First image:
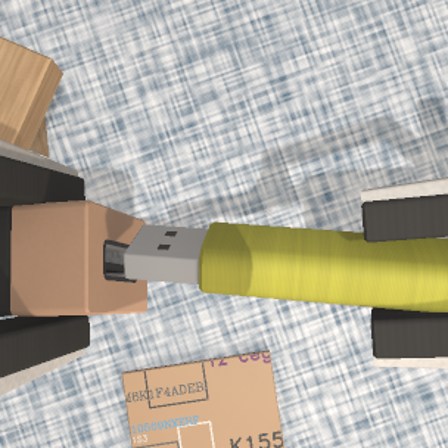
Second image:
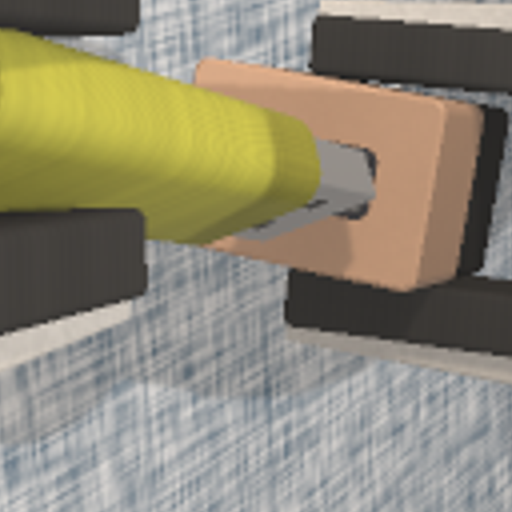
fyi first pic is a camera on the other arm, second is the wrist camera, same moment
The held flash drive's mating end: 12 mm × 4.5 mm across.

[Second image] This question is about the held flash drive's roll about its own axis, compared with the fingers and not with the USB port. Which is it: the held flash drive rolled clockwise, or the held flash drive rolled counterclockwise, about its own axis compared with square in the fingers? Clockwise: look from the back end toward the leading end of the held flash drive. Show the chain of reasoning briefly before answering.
Across its leading end, its midline runs from (307, 173) to (319, 220)
Square in the fingers, that would run from (314, 172) to (312, 222)
So it's rolled about 19° counterclockwise
Answer: counterclockwise
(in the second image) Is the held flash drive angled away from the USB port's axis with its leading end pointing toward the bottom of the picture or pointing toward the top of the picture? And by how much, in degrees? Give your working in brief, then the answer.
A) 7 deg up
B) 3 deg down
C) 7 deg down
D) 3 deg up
Leading end at (313, 197)
30 mm back along its center line: (117, 153)
If it were straight, that would be at (156, 207)
The difference has a component of 55.2 px toward the top of the picture
At about 14.0 px/mm, that's 55.2 / 14.0 = 3.9 mm
Its back end leans asin(3.9 / 30) = 7° that way, so its leading end points toward the bottom of the picture
Answer: C
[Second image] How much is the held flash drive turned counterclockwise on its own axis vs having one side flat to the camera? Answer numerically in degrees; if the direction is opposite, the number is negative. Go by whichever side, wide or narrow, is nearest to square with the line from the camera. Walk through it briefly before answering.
Across its leading end, its midline runs from (307, 173) to (319, 220)
Square to the camera, that would run from (319, 172) to (307, 221)
So it's rolled about 31° counterclockwise
Answer: 31
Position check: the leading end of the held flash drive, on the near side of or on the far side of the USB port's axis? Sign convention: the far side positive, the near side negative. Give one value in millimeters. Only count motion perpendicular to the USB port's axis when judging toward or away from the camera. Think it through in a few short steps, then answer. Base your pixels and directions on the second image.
The second image: leading end at (313, 197), USB port at (301, 172)
The first image: leading end at (133, 250), USB port at (121, 262)
Let g be the gap along the axis, d the offset away from the second image's camera, and s the offset downward in the second image
s ≈ 2.3 mm
In the second image it looks -1.0 mm out along the axis: 0.38 g + 0.93 d - 0.02 s = -1.0
In the first image it looks 2.1 mm out along the axis: 0.92 g + 0.4 d - 0.06 s = 2.1
Solving: g = 3.5 mm, d = -2.5 mm
Answer: -2.5
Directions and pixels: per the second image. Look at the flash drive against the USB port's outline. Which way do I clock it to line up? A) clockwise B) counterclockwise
A
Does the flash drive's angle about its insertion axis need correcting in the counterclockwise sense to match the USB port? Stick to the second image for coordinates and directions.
No.
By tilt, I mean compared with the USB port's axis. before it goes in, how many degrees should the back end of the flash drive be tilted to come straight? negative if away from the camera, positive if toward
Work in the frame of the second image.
+6°
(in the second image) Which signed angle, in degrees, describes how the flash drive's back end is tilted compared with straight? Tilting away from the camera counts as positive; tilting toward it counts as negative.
+6°
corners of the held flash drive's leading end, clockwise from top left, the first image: (142, 223), (143, 247), (124, 279), (122, 253)
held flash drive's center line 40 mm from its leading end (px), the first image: (381, 269)
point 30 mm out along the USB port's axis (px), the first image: (297, 255)
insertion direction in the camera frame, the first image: [-0.97, 0.04, 0.24]
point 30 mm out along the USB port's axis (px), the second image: (147, 175)
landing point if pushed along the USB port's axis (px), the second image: (327, 196)
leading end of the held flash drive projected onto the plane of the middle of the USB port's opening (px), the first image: (114, 251)
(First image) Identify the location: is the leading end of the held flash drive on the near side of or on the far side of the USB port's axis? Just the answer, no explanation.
near side
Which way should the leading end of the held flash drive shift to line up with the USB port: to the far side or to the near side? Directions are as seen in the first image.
far side
